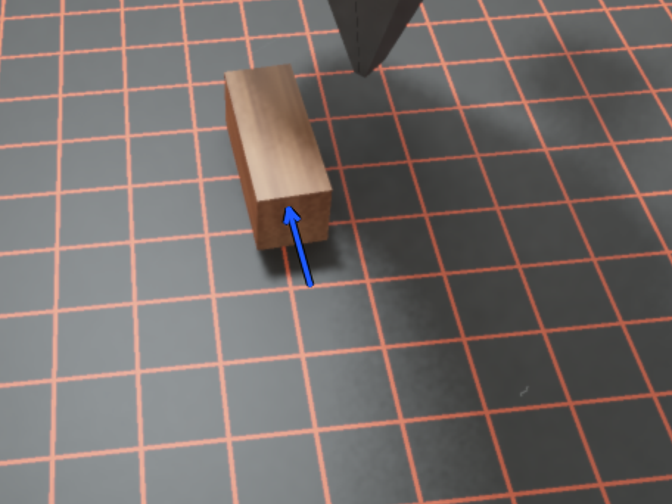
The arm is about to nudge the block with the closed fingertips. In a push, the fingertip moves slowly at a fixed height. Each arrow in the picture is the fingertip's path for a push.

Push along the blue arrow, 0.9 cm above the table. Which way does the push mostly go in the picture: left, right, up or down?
up

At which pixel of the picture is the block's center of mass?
(274, 153)

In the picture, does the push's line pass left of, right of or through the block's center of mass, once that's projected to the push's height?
Through it

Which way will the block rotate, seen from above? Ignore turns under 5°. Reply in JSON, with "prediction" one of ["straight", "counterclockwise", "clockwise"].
{"prediction": "straight"}
